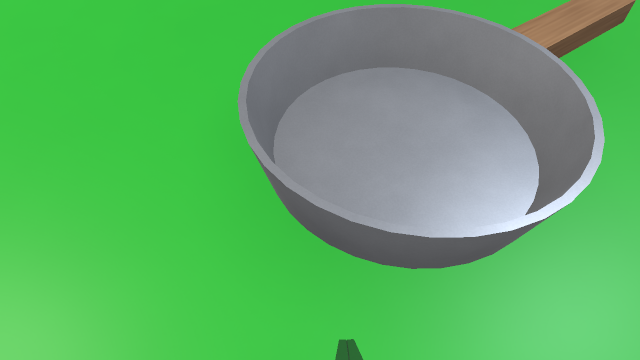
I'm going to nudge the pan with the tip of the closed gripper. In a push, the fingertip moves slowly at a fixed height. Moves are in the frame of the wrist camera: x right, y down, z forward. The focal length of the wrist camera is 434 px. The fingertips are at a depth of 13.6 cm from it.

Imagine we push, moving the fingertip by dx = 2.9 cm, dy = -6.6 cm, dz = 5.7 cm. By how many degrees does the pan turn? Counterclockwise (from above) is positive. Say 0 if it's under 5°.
0

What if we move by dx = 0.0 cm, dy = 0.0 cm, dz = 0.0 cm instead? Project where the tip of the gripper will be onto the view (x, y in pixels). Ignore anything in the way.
[345, 358]
